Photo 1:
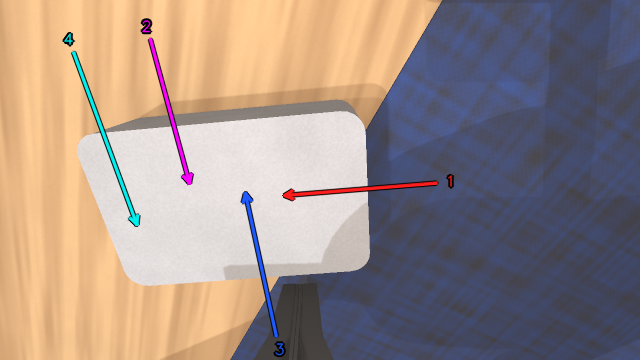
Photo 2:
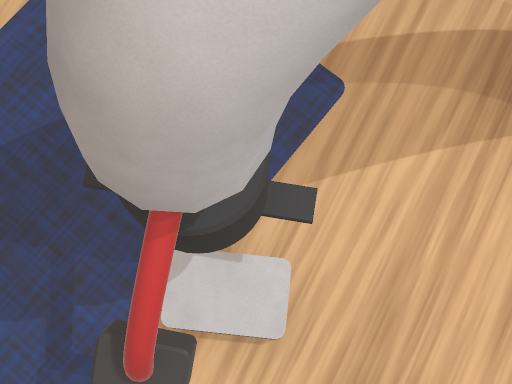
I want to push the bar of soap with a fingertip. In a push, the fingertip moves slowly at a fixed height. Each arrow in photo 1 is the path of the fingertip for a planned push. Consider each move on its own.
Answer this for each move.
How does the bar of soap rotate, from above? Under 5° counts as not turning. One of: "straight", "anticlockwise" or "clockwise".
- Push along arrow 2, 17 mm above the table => anticlockwise
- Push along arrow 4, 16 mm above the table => anticlockwise
